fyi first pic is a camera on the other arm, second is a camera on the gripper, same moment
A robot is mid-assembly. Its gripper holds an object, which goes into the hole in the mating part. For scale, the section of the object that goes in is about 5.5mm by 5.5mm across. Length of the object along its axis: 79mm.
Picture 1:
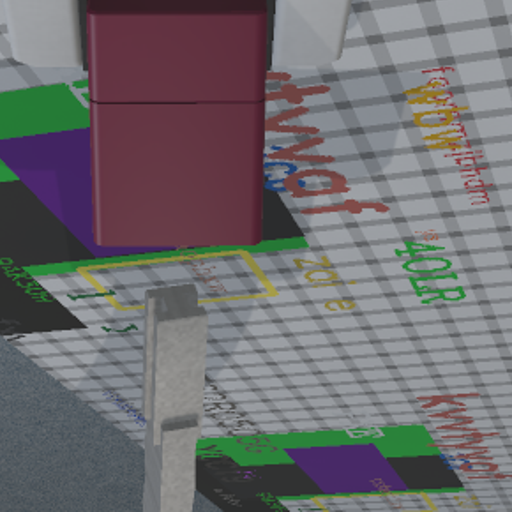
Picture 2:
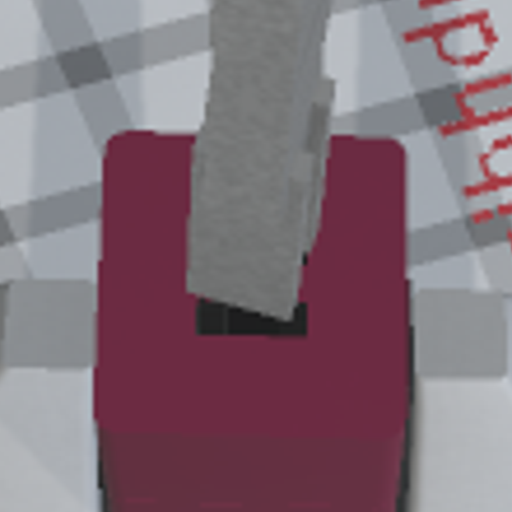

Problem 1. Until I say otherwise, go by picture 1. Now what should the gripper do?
Tilt the object's rear end 2° right and 6° closer to the camera, pivoting on its tip. Twist it 15° counterclockwise, as seen from its rear end. Shift the object 2.1 mm farther from the camera. Then slide it straight in.
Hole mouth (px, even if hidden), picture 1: (177, 203)
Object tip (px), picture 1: (176, 301)
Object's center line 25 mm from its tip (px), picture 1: (169, 470)
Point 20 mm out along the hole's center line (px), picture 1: (178, 360)
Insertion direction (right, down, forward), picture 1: [0.00, -0.92, -0.39]
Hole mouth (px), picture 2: (252, 281)
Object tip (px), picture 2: (252, 260)
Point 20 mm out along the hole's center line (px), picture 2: (249, 165)
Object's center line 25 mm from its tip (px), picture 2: (270, 46)
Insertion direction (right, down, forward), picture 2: [0.02, 0.46, 0.89]
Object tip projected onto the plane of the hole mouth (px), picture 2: (254, 319)
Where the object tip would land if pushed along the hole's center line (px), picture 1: (176, 213)
